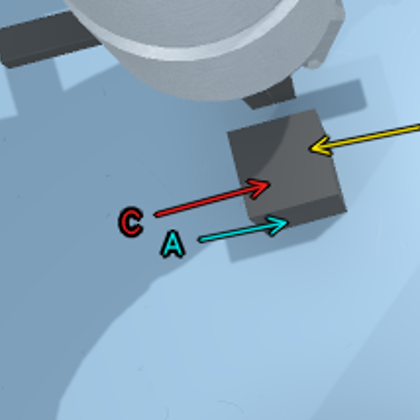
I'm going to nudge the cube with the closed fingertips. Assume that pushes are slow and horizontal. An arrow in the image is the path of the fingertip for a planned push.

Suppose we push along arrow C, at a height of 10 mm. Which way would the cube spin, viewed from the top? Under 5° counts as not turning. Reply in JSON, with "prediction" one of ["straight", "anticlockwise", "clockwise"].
{"prediction": "straight"}

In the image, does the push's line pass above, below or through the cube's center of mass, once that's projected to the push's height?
Through it

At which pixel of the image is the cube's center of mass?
(289, 173)

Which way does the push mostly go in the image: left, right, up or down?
right

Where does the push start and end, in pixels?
From (156, 214) to (266, 184)
